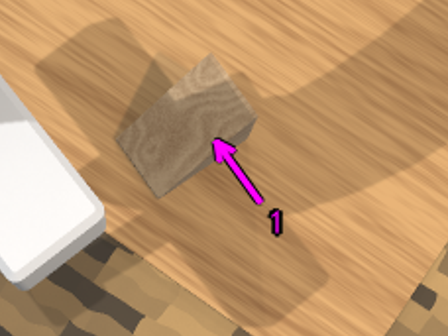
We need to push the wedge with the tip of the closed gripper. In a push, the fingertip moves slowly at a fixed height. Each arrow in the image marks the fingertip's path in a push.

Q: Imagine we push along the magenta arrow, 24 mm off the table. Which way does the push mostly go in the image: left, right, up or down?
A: up

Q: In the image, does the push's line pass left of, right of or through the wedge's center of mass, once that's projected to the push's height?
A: Through it

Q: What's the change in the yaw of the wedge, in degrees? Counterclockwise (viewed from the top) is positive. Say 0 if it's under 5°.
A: 0
